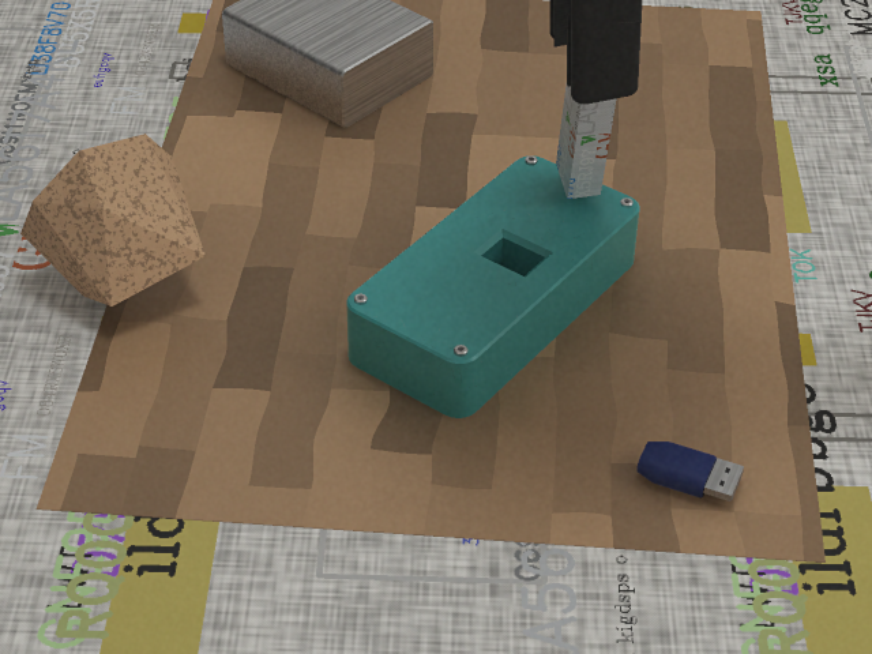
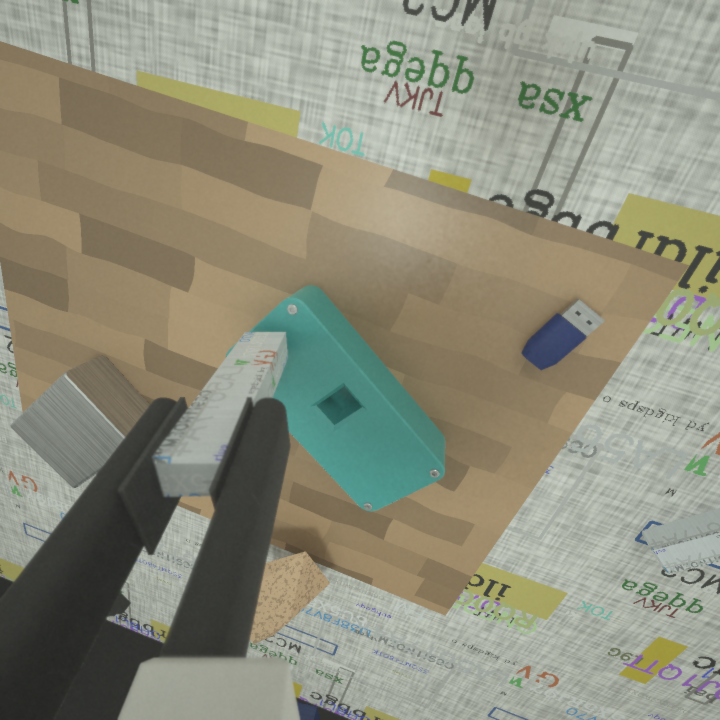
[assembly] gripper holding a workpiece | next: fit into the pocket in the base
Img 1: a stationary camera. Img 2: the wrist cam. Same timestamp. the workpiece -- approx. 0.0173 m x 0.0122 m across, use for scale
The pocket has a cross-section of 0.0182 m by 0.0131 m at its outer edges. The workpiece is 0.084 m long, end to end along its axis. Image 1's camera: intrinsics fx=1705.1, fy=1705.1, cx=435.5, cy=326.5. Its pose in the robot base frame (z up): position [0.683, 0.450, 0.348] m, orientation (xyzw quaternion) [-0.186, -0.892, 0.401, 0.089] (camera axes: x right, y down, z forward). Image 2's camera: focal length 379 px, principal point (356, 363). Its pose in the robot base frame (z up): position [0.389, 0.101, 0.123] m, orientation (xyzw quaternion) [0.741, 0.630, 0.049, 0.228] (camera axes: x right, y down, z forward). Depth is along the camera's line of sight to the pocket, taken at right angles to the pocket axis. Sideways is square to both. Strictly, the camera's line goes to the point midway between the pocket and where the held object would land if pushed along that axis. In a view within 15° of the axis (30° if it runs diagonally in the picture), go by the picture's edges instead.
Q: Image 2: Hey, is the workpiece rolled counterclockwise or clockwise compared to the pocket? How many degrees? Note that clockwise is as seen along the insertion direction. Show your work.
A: Across its tip, its midline runs from (249, 344) to (285, 344)
Matched to the pocket, that would run from (255, 354) to (279, 333)
So it's rolled about 41° clockwise
=> 41° clockwise
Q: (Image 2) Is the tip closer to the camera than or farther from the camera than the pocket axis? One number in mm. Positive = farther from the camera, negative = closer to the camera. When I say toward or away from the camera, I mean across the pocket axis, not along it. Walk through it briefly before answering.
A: Image 2: tip at (267, 344), pocket at (338, 408)
Image 1: tip at (577, 180), pocket at (513, 252)
Let g be the gap along the axis, d the offset away from image 2's camera, and s the offset to the right in image 2
s ≈ -42.8 mm
In image 2 it looks -10.7 mm out along the axis: 0.56 g + 0.81 d + 0.18 s = -10.7
In image 1 it looks 21.9 mm across the axis (right is positive): -0.93 d - 0.36 s = 21.9
Solving: g = 4.7 mm, d = -7.0 mm
=> -7.0
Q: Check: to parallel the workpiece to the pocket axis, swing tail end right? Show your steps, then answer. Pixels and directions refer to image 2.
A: Tip at (267, 344)
50 mm back along its center line: (234, 404)
If it were straight, that would be at (201, 399)
The difference has a component of 29.7 px right
At about 3.19 px/mm, that's 29.7 / 3.19 = 9.3 mm
Its tail end leans asin(9.3 / 50) = 11° that way, so its tip points left
=> No
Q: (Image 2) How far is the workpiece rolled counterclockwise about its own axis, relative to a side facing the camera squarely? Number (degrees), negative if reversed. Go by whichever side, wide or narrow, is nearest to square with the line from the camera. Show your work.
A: Across its tip, its midline runs from (249, 344) to (285, 344)
Square to the camera, that would run from (251, 335) to (283, 352)
So it's rolled about 31° counterclockwise
=> 31
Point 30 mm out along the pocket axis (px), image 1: (516, 182)
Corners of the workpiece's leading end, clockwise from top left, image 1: (558, 166), (586, 163), (596, 194), (569, 198)
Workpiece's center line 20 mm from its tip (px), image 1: (583, 143)
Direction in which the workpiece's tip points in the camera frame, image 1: [-0.03, 0.59, 0.81]
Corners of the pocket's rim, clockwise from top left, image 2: (315, 407), (343, 388), (361, 409), (333, 427)
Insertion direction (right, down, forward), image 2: [0.22, -0.40, 0.89]
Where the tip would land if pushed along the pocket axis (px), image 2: (271, 340)
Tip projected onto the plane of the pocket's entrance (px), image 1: (577, 190)
